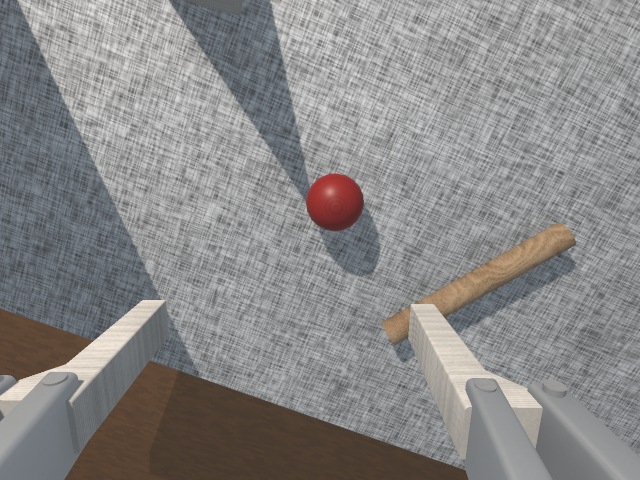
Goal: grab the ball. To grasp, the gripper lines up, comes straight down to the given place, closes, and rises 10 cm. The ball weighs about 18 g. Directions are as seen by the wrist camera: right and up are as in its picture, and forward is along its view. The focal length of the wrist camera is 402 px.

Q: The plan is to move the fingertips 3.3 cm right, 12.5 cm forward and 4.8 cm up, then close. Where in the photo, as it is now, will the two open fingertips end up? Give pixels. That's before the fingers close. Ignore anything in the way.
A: (291, 207) and (417, 209)

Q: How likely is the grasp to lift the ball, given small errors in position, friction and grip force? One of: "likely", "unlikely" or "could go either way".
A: could go either way

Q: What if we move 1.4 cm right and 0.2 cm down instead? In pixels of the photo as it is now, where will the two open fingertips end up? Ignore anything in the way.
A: (207, 323) and (449, 327)

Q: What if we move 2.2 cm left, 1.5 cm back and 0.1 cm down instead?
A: (78, 331) and (348, 335)

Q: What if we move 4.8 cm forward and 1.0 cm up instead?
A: (206, 277) and (386, 280)
